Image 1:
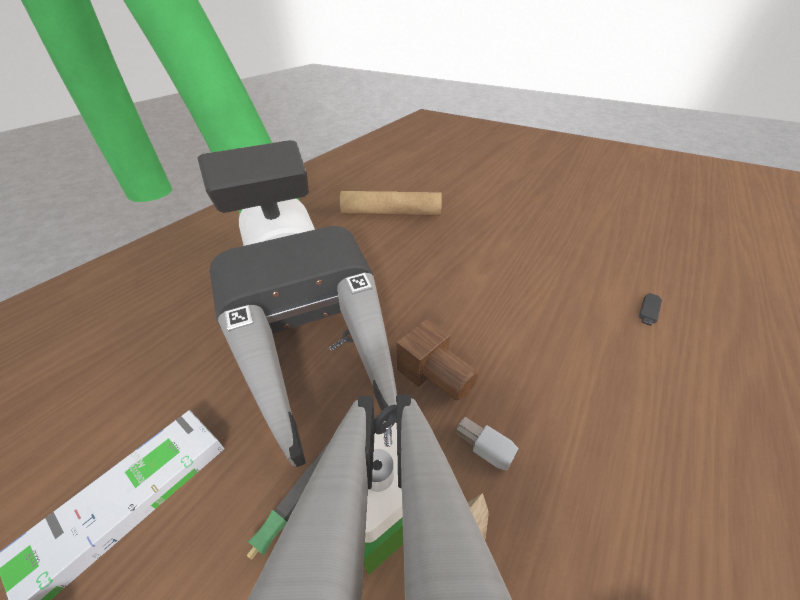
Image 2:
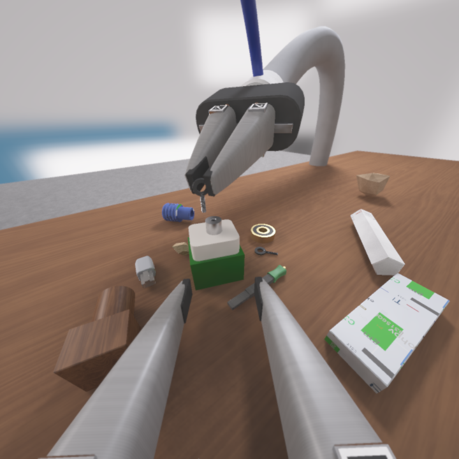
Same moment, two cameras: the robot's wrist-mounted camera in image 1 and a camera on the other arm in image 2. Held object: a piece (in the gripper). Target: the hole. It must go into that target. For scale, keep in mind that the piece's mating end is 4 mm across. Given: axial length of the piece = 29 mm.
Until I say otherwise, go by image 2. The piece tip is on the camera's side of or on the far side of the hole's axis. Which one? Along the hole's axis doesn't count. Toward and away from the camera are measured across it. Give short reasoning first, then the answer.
Image 2: tip at (204, 211), hole at (213, 219)
Image 1: tip at (388, 443), hole at (377, 464)
Let g be the gap along the axis, d the offset away from image 2's camera, and s the offset to the right in image 2
s ≈ -7.6 mm
In image 2 it looks 7.9 mm out along the axis: 0.87 g + 0.49 d + 0.01 s = 7.9
In image 1 it looks 8.3 mm out along the axis: 0.38 g - 0.86 d - 0.33 s = 8.3
Solving: g = 10.4 mm, d = -2.1 mm
Final answer: camera's side
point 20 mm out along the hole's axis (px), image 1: (374, 445)
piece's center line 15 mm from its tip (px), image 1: (387, 427)
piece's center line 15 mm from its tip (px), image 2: (202, 195)
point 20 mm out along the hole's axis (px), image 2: (211, 200)
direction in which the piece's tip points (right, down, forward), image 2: [0.02, 0.83, 0.56]
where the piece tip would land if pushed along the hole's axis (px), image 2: (205, 221)
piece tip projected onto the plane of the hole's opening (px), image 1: (388, 452)

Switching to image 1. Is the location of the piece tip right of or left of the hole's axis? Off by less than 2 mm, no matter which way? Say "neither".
right

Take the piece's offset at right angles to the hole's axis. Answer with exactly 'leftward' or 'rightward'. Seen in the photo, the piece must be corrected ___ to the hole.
leftward
